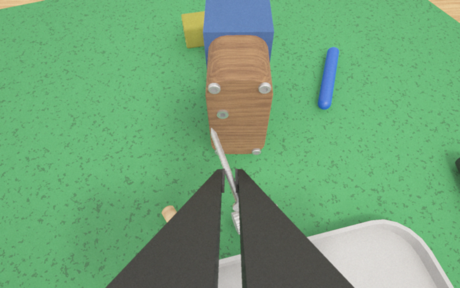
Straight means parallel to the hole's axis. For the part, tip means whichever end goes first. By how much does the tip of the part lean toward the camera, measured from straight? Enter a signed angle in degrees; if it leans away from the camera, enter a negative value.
-12°

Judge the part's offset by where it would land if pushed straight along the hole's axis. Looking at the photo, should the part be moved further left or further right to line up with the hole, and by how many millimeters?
Further right, 6 mm

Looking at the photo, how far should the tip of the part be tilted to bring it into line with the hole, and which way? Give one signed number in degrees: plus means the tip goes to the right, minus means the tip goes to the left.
16°

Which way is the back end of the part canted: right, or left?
It's canted right.

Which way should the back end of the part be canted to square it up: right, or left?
It should be canted left.
